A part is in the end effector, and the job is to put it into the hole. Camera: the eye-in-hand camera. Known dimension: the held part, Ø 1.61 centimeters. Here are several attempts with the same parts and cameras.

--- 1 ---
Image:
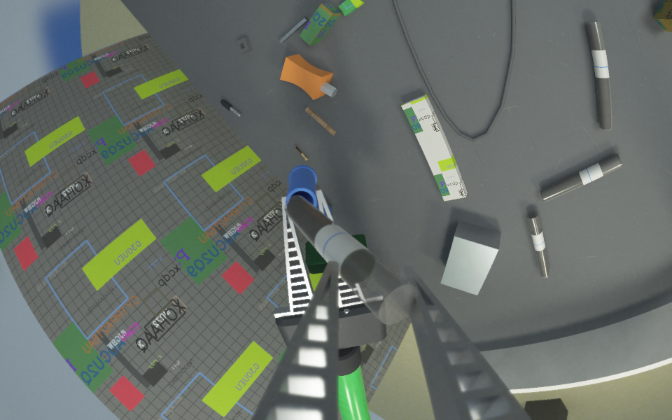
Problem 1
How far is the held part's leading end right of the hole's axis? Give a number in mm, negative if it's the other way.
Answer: -3.5
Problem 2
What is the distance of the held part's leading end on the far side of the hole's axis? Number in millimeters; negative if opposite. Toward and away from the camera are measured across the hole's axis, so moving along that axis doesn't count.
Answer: -2.5
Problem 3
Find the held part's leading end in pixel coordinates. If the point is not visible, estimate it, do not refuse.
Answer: [295, 206]
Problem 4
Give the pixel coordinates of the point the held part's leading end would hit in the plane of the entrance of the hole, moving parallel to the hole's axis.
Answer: [296, 198]
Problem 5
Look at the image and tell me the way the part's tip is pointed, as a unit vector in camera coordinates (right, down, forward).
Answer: [-0.42, -0.30, 0.86]

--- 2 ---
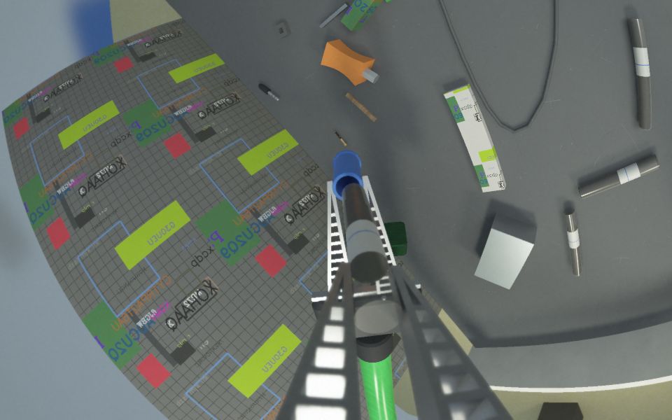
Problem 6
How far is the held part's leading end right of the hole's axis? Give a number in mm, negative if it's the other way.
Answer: 3.6
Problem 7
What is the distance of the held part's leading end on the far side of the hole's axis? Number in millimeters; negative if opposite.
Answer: 0.7
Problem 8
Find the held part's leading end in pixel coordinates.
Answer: [353, 194]
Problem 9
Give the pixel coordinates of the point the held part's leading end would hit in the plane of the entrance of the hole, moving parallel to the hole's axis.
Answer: [353, 187]
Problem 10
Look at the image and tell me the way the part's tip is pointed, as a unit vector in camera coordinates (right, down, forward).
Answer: [-0.02, -0.41, 0.91]

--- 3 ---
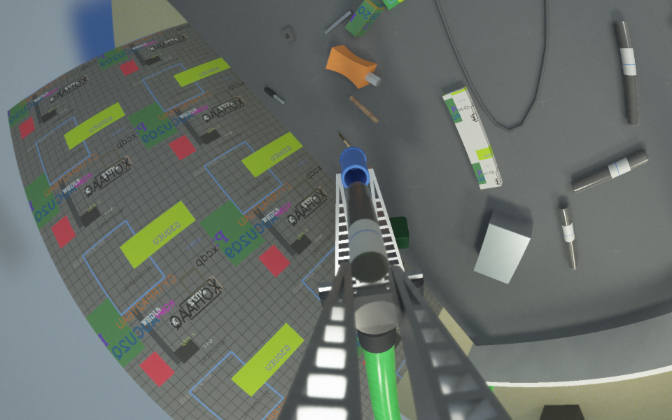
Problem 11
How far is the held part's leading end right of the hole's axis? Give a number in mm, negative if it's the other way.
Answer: 0.2
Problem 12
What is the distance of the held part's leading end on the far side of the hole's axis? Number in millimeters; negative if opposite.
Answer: -0.6
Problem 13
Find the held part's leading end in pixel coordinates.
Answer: [357, 192]
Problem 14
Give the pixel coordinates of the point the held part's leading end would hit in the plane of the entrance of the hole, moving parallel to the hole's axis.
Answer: [355, 177]
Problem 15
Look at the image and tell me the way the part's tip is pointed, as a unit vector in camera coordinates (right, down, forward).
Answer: [0.01, -0.42, 0.91]

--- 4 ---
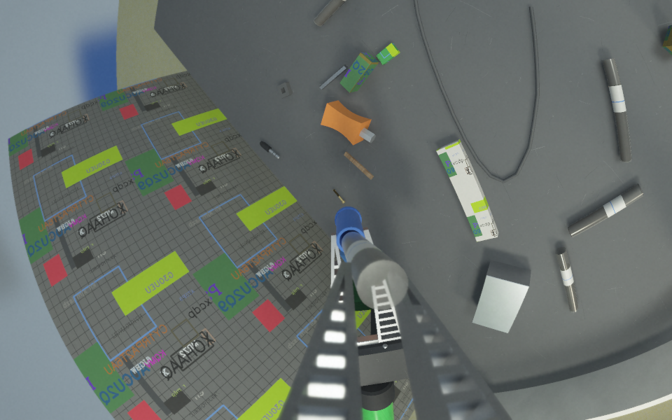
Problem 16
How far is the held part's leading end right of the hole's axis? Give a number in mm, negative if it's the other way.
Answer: 1.2
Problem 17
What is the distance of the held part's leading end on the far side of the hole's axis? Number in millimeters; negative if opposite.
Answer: -4.1
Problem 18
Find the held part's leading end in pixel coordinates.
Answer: [352, 242]
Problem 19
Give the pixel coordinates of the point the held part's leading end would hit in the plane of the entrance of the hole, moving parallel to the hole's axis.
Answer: [351, 235]
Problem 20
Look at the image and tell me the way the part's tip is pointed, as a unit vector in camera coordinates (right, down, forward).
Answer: [-0.02, 0.00, 1.00]

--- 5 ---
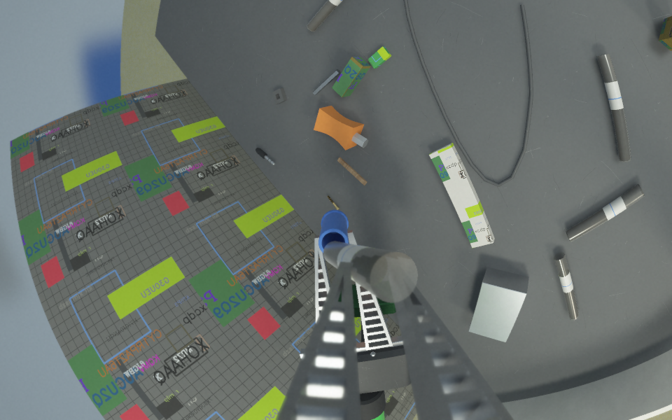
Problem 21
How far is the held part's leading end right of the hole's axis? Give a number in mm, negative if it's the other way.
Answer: 1.2
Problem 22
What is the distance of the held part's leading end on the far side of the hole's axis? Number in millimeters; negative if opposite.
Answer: 2.5
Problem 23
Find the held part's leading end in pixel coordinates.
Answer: [334, 252]
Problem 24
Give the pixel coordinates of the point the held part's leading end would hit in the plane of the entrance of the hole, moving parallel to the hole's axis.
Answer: [334, 246]
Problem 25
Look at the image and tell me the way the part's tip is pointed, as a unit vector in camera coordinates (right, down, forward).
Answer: [-0.17, 0.08, 0.98]

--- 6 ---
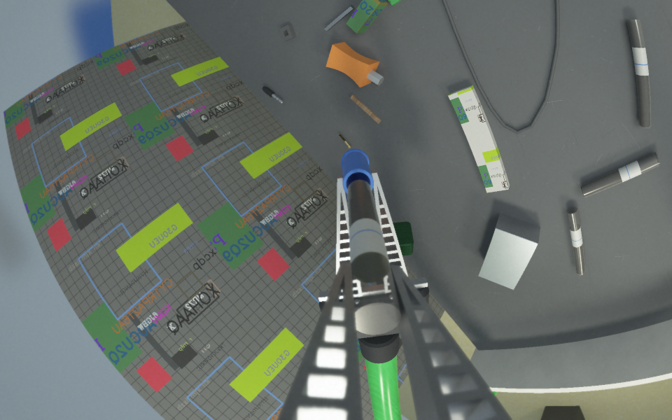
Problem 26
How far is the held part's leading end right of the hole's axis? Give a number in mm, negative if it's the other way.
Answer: 0.0
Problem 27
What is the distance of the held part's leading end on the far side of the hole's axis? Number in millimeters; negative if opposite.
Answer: 0.0
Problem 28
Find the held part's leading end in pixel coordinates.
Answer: [359, 190]
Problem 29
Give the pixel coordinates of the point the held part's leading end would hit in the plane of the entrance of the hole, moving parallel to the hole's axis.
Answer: [358, 183]
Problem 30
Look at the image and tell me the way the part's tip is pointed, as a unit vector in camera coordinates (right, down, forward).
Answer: [0.02, -0.44, 0.90]

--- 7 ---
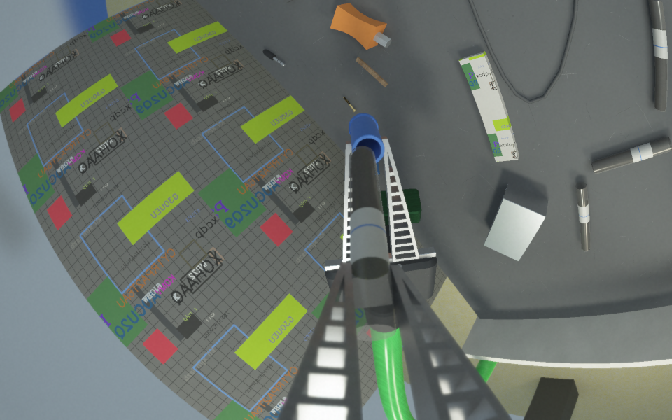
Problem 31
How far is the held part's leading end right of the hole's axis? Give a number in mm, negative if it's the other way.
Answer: -4.8
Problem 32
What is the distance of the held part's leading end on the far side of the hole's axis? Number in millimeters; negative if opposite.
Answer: -2.5
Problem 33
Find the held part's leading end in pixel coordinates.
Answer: [362, 156]
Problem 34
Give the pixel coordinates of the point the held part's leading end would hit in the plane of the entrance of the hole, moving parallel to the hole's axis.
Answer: [360, 148]
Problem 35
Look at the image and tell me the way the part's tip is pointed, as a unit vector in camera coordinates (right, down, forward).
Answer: [0.03, -0.68, 0.73]

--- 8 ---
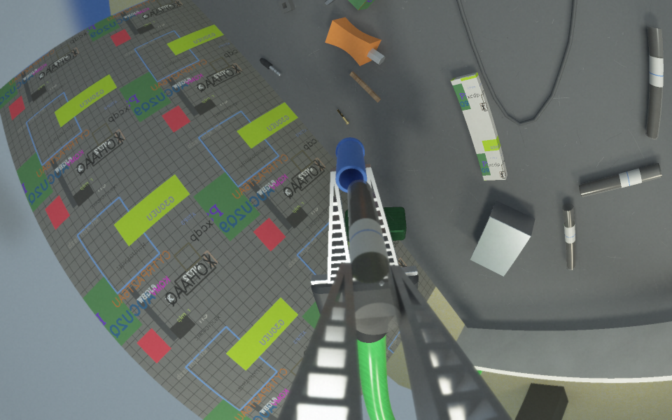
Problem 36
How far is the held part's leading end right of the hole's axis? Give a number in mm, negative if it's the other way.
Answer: 5.1
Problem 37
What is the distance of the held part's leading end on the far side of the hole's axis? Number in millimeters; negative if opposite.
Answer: 2.1
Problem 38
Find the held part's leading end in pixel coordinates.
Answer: [359, 190]
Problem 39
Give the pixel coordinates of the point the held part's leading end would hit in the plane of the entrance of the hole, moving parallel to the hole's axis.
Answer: [358, 181]
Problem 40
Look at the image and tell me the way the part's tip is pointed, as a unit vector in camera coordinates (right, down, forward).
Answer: [0.02, -0.44, 0.90]
